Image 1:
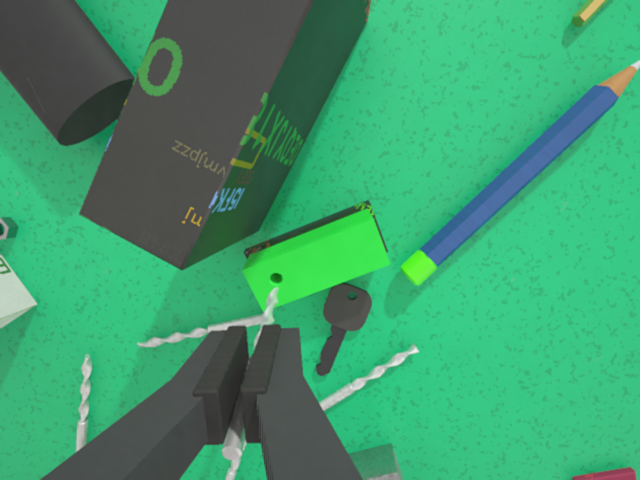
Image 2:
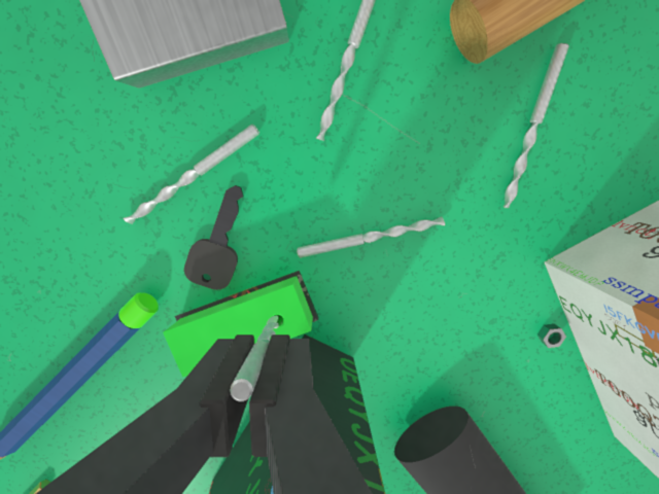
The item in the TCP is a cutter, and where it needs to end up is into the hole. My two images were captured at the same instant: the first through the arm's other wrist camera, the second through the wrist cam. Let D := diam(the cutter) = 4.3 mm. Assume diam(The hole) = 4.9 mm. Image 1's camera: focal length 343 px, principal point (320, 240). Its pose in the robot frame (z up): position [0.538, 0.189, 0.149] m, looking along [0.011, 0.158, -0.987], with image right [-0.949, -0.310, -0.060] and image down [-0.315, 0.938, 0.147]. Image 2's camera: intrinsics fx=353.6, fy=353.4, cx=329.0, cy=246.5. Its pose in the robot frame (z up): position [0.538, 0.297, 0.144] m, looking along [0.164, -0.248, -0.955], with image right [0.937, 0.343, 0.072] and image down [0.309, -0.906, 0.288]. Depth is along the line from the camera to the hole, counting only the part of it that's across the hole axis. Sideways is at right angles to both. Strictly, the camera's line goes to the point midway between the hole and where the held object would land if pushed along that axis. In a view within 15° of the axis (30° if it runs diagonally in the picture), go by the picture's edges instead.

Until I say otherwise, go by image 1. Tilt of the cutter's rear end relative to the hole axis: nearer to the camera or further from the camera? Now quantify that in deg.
7° further
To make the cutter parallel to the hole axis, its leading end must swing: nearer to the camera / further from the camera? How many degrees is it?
7° further
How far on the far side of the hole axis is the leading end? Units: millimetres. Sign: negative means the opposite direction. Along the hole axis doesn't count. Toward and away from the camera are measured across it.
2
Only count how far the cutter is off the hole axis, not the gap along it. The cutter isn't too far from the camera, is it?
Yes, it is.
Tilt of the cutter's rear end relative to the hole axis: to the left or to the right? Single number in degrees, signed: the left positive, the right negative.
1
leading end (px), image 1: (275, 291)
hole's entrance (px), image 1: (276, 279)
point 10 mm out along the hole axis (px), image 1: (273, 290)
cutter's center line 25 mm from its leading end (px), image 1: (263, 335)
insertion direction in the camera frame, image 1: [-0.01, -0.32, 0.95]
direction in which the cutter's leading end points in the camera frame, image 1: [0.03, -0.42, 0.91]
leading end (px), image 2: (274, 320)
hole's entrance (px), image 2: (277, 320)
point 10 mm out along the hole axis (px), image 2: (273, 329)
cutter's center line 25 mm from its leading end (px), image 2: (265, 338)
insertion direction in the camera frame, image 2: [-0.01, -0.12, 0.99]
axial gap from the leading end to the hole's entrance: 6 mm
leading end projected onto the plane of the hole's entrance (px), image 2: (276, 315)
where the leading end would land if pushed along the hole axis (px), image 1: (277, 283)
